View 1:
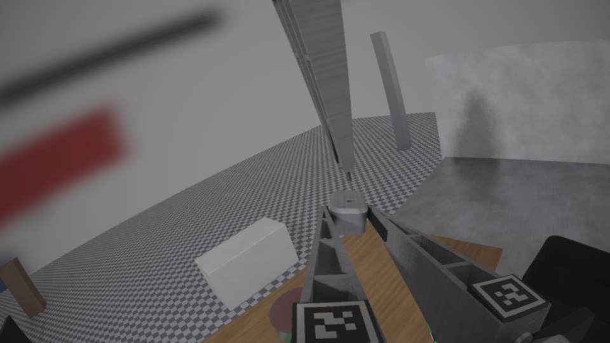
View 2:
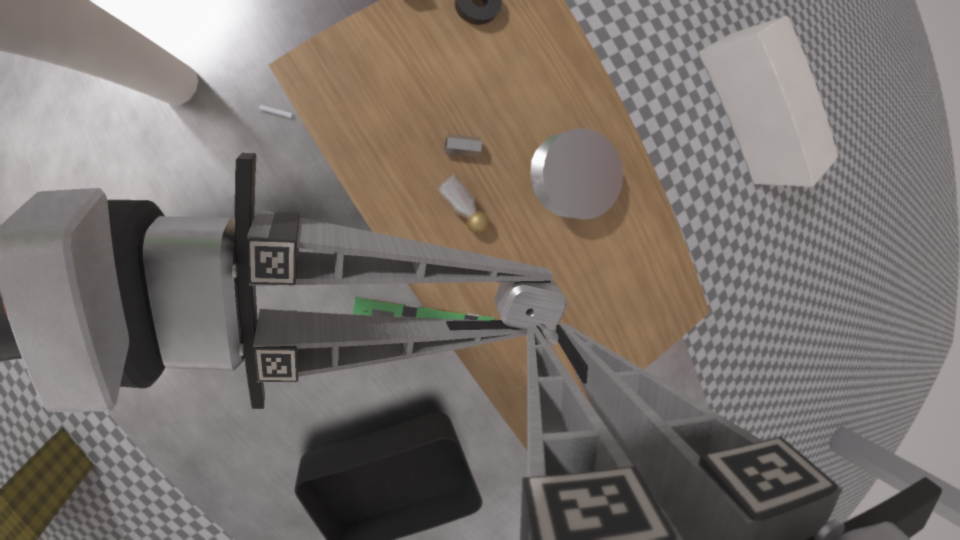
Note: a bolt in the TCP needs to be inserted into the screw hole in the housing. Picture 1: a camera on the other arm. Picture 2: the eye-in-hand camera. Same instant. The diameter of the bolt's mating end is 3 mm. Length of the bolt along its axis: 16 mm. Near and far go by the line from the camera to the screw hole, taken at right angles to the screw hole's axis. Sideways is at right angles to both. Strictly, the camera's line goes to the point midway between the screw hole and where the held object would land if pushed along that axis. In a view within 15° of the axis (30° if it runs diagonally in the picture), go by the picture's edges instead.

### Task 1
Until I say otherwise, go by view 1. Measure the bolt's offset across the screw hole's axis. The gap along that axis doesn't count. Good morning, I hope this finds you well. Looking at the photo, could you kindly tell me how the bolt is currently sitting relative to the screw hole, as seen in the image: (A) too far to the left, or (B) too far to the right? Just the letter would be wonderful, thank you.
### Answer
A
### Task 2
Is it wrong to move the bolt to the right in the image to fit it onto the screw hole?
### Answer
No
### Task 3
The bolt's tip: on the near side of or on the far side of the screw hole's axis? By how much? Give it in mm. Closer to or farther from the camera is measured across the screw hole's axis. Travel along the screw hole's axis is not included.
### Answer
far side, 1.9 mm
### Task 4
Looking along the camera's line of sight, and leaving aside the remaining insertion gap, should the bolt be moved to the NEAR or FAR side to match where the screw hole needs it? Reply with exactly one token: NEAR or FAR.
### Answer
NEAR
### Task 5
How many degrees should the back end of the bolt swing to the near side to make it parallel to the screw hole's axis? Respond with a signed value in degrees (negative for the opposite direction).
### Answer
-14
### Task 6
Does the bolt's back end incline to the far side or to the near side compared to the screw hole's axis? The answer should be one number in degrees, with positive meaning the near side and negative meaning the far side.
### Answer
14
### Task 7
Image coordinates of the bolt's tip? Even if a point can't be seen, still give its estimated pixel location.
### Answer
(349, 180)
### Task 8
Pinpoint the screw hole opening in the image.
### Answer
(349, 200)
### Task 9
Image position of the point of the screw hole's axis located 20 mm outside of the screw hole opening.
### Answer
(351, 167)
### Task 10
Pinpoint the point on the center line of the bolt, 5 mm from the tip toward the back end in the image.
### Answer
(348, 173)
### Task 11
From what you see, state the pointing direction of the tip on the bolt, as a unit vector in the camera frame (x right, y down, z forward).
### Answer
[0.26, 0.82, 0.51]
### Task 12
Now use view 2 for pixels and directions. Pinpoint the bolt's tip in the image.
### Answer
(542, 326)
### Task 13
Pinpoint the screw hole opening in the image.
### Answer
(530, 312)
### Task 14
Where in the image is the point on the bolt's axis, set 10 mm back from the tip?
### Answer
(546, 333)
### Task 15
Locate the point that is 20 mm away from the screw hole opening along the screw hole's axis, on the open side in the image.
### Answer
(543, 337)
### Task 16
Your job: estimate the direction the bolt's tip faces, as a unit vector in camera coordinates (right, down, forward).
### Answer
[-0.02, -0.17, 0.99]
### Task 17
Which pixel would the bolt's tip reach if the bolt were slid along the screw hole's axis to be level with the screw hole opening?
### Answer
(534, 312)
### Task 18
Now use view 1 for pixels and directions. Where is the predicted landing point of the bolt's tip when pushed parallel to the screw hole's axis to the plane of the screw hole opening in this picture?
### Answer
(348, 199)
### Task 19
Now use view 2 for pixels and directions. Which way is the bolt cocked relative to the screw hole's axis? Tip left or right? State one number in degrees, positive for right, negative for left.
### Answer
0
